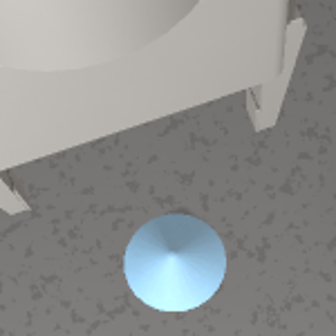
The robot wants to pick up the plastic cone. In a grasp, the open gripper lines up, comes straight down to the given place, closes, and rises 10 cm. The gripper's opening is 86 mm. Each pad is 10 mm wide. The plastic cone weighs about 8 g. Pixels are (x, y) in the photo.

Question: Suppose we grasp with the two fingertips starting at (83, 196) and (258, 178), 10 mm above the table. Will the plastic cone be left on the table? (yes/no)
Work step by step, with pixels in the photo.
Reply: Way in: clear.
Between the pads: nothing. They close 23 mm to the side of it.
Answer: yes
